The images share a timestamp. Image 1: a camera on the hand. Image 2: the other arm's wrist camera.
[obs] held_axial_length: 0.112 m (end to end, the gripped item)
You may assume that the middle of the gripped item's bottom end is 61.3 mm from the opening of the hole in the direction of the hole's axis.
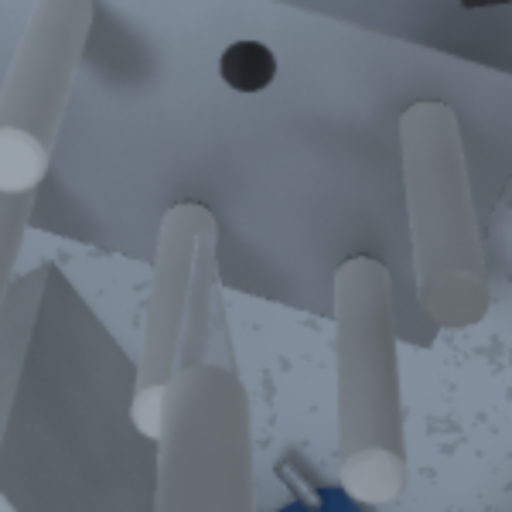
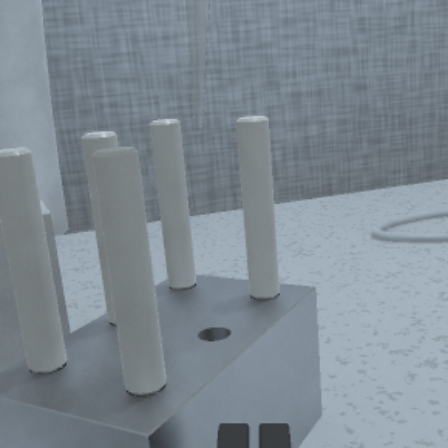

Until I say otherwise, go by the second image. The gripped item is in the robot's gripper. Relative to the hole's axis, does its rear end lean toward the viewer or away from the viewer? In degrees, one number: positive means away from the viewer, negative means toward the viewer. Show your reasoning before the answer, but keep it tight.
If it were straight, the gripped item would be seen about 85° from end-on
It's seen about 80° from end-on
Its rear end leans 85 - 80 = 5° toward the viewer, so its leading end points away from the viewer
=> -5
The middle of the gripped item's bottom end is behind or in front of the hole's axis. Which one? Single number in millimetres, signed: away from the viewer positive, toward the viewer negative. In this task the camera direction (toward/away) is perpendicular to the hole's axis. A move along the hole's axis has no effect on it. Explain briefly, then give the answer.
The second image: leading end at (198, 129), hole at (214, 333)
The first image: leading end at (203, 233), hole at (247, 66)
Let g be the gap along the axis, d the offset away from the second image's camera, and s the offset to the right in the second image
s ≈ 1.1 mm
In the second image it looks 57.9 mm out along the axis: 0.92 g + 0.4 d = 57.9
In the first image it looks -4.5 mm across the axis (right is positive): -0.95 d - 0.32 s = -4.5
Solving: g = 61.0 mm, d = 4.4 mm
=> +4.4
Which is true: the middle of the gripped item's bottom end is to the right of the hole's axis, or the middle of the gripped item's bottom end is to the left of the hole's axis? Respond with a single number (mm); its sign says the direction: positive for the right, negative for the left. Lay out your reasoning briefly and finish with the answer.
Leading end at (198, 129), hole at (214, 333)
Gap along the axis ≈ 61.3 mm
Pushed straight in, it lands at (217, 327)
Its miss has a component of 3.6 px to the right
Scale that way ≈ 3.25 px/mm
Offset = 3.6 / 3.25 = 1.1 mm
=> +1.1
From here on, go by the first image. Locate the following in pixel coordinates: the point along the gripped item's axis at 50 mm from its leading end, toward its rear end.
(204, 400)
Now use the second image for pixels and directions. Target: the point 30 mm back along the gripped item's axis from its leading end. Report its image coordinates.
(197, 17)
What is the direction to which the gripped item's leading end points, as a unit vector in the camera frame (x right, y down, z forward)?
[-0.02, 0.94, 0.35]
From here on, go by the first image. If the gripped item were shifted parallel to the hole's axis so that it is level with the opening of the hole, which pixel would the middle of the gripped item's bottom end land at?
(222, 66)
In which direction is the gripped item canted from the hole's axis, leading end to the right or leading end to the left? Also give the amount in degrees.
Left, 3 degrees
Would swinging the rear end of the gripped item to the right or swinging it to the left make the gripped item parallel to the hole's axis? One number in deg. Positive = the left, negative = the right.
+3
